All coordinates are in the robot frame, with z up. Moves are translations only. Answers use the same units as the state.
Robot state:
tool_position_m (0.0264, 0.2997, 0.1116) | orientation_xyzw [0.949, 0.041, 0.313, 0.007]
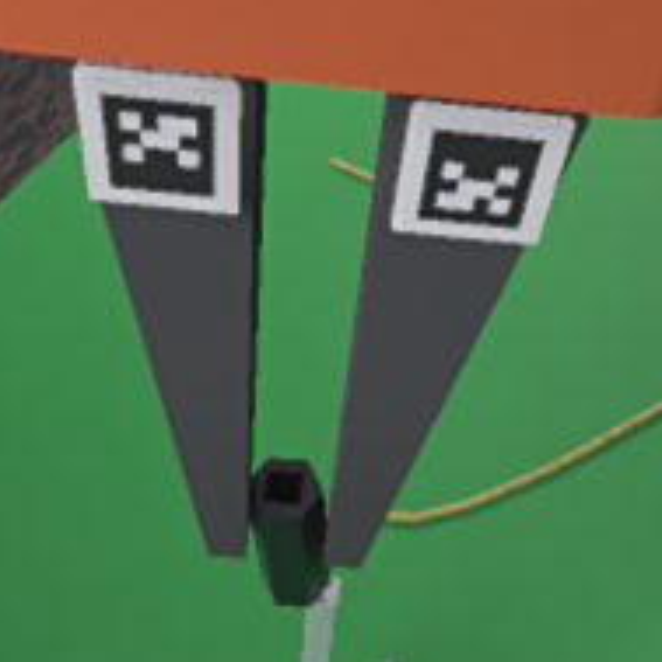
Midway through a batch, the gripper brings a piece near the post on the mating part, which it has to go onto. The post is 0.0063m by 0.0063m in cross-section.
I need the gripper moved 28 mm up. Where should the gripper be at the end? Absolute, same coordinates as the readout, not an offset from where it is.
(0.0264, 0.2997, 0.1396)
